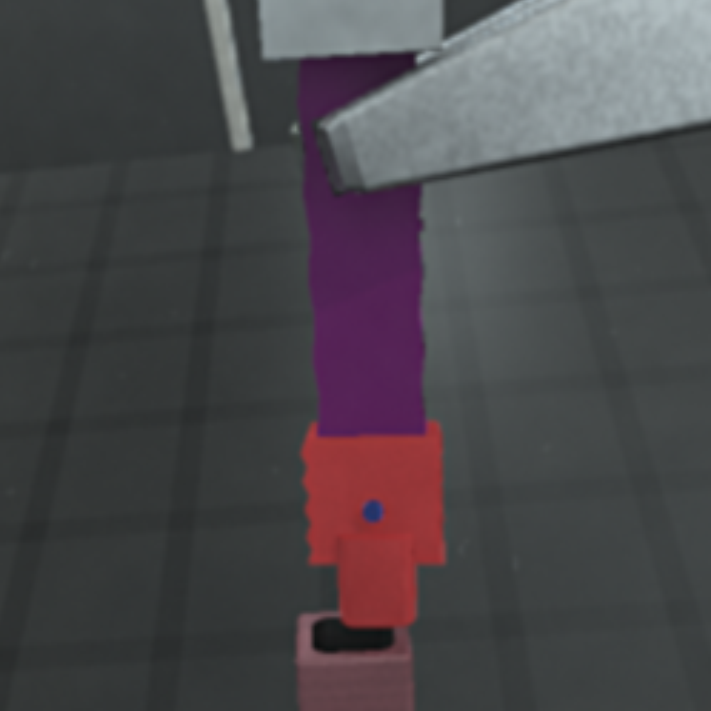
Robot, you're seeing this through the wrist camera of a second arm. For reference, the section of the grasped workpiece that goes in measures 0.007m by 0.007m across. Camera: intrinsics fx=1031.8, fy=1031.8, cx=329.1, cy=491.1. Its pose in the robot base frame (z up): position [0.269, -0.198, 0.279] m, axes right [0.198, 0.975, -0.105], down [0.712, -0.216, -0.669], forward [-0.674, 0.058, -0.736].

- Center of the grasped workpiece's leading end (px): x=379, y=609
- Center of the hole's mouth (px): x=352, y=633
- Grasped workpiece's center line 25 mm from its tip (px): x=369, y=355
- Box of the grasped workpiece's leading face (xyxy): [339, 592, 416, 627]
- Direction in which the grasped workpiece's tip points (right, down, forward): [0.05, 0.93, 0.37]
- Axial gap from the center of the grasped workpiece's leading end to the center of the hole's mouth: 2.2 mm
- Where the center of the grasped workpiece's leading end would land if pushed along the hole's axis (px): x=380, y=630
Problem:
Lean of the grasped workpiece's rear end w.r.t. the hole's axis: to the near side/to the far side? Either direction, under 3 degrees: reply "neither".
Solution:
Near side
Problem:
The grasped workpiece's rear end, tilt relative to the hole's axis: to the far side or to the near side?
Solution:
Near side
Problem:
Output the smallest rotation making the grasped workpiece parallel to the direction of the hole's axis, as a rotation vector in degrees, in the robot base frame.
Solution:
[-1, -4, 0]
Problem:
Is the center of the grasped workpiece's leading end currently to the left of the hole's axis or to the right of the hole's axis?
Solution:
Right
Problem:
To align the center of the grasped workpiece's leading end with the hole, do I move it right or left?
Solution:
Left
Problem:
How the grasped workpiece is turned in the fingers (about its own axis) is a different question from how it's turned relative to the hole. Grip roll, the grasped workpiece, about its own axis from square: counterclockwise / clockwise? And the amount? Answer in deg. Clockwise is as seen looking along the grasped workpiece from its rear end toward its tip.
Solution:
18 degrees clockwise
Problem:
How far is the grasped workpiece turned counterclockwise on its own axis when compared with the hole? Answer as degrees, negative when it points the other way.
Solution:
-7
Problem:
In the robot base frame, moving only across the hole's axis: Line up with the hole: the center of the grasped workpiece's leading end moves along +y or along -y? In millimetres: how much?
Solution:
2.7 mm -y
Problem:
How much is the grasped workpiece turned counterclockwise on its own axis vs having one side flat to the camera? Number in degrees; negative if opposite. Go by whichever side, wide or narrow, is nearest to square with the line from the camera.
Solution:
-5
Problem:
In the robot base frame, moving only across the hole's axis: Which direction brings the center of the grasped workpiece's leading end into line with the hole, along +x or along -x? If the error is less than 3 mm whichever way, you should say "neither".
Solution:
neither
